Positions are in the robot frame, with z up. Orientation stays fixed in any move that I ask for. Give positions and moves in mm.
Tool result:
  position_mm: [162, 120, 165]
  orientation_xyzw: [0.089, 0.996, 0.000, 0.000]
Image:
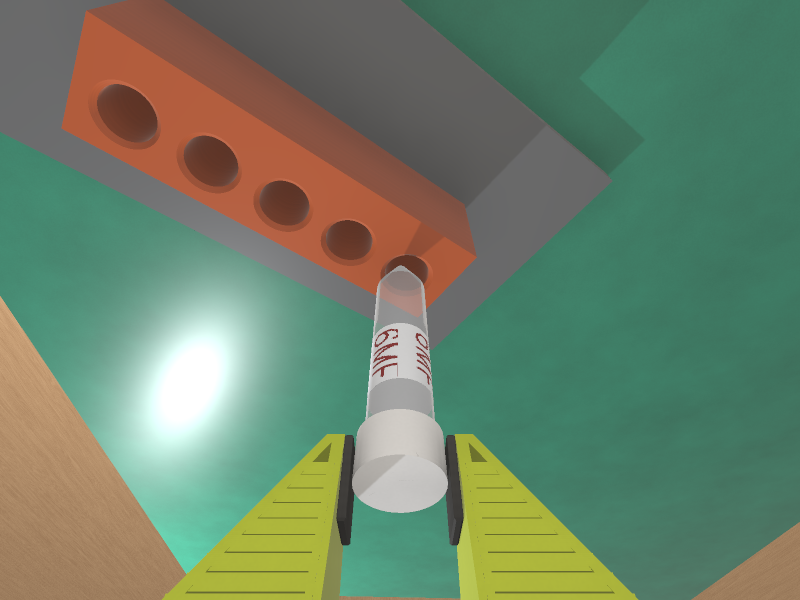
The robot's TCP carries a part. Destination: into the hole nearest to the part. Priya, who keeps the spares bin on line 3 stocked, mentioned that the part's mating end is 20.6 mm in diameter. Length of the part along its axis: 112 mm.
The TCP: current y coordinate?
120

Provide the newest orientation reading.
[0.089, 0.996, 0.000, 0.000]

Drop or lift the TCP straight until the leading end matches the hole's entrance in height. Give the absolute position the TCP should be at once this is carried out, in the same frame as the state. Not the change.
[162, 120, 163]
